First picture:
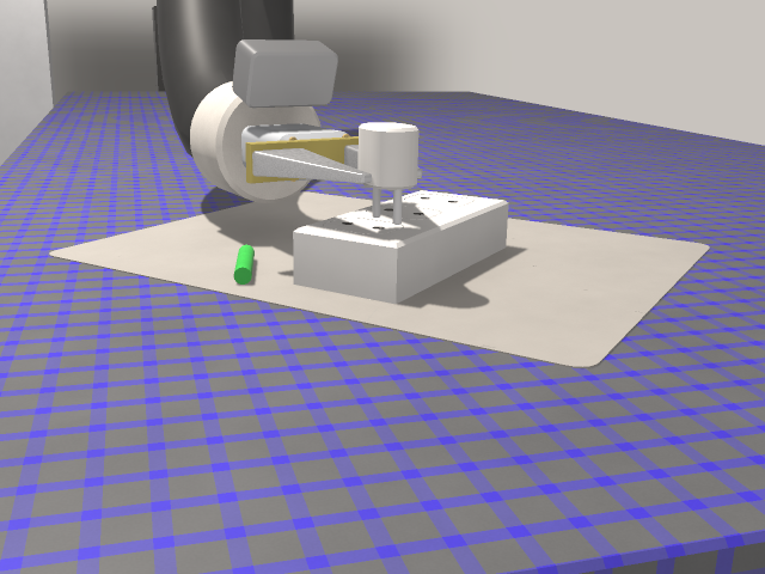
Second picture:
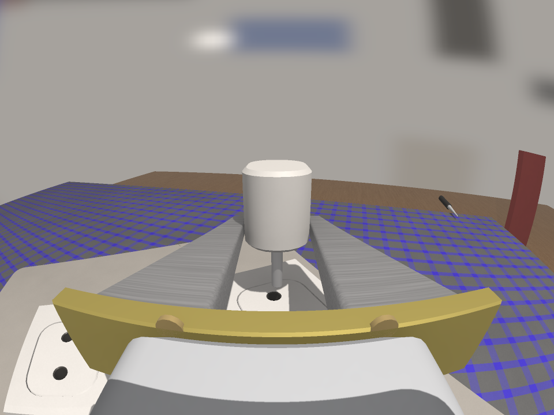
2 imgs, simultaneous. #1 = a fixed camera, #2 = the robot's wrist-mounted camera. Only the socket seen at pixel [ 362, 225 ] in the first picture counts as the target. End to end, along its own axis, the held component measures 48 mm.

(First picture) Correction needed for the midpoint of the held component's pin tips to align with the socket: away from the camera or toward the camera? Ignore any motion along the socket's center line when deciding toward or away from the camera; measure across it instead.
away
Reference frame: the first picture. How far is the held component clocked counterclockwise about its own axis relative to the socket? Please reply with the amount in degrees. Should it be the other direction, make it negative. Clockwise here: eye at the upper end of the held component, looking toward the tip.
-26
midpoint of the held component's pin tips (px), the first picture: [386, 220]
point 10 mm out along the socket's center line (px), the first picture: [363, 206]
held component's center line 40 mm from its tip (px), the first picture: [388, 141]
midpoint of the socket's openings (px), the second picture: [284, 308]
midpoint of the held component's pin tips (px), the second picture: [277, 273]
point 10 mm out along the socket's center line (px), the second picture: [284, 289]
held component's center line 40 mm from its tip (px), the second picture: [277, 184]
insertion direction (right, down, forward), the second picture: [0.00, 0.95, 0.31]
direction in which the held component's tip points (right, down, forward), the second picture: [0.00, 0.95, 0.31]
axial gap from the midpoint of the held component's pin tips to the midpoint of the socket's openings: 5.8 mm
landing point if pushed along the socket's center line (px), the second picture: [277, 283]
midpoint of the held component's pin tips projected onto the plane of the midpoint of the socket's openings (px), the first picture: [386, 231]
